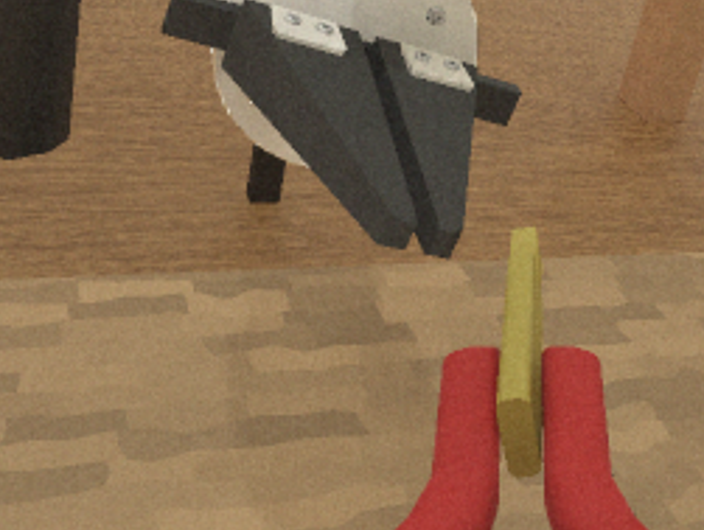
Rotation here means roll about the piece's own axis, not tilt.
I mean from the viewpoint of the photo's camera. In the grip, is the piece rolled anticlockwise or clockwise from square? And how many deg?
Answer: 10° anticlockwise
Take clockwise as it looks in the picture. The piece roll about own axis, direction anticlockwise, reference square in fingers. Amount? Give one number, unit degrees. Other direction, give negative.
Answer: 10
